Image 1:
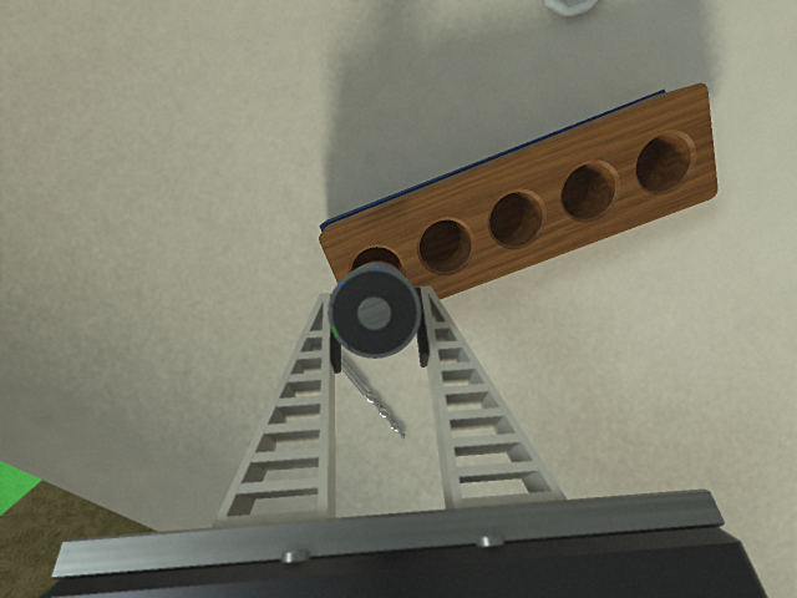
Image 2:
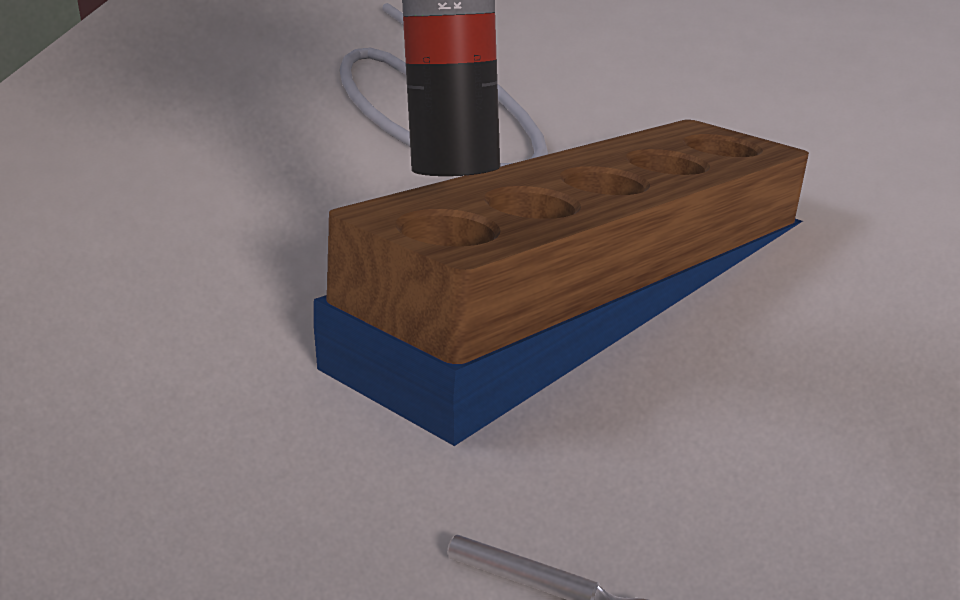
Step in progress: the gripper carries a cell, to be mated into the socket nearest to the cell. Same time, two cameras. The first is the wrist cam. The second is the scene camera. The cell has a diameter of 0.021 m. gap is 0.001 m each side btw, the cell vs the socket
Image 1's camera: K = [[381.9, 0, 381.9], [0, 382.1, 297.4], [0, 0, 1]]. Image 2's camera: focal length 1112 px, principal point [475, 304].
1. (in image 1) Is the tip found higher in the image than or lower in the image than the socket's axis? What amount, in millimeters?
lower, 1.6 mm
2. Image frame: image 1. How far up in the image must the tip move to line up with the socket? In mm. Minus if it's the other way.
1.6
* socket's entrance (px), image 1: [377, 273]
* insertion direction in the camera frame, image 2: [-0.08, 0.91, 0.41]
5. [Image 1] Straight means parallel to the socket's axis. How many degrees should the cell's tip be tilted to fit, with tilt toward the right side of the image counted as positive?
-2°
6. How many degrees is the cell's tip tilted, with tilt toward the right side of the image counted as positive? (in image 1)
2°
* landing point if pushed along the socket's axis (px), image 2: [451, 229]
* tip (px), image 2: [455, 169]
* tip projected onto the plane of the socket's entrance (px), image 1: [377, 276]
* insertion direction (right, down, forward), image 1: [-0.04, -0.30, 0.95]
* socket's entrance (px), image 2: [447, 226]
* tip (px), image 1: [378, 286]
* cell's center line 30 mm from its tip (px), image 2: [450, 39]
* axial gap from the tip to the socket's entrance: 14.9 mm
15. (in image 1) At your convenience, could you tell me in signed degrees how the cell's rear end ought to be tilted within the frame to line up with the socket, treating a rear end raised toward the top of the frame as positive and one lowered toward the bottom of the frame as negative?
-11°
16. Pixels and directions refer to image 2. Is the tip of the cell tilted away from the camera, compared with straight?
No
